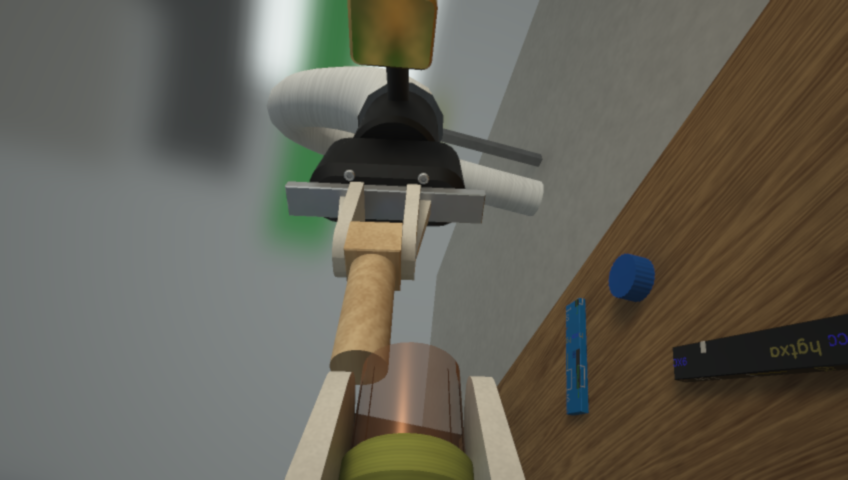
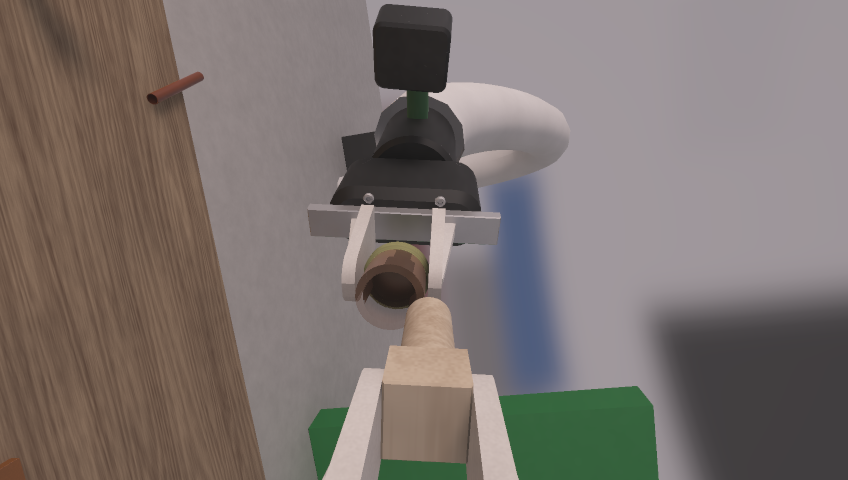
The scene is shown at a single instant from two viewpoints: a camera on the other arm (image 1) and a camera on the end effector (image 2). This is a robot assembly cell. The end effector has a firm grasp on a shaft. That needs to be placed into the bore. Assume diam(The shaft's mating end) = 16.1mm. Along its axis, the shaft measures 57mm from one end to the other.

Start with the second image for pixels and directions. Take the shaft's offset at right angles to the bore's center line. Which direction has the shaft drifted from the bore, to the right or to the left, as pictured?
It has drifted to the right.
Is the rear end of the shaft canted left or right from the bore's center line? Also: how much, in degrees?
right, 1 degree
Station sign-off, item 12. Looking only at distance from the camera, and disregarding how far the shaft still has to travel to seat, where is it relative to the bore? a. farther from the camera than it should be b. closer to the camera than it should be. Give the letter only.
a
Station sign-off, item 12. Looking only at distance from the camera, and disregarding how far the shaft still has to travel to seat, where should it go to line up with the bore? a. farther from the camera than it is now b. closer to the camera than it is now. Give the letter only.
b
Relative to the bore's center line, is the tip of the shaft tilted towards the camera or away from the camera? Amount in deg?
0 degrees
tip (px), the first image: (359, 368)
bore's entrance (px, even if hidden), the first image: (411, 373)
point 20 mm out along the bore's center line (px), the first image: (413, 315)
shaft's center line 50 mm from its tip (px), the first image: (375, 252)
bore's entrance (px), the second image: (389, 297)
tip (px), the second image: (428, 318)
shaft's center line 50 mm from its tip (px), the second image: (426, 405)
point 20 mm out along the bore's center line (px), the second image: (382, 320)
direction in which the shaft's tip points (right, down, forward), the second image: [0.02, -0.21, 0.98]
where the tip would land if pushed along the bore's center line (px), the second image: (428, 313)
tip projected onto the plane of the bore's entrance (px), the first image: (356, 383)
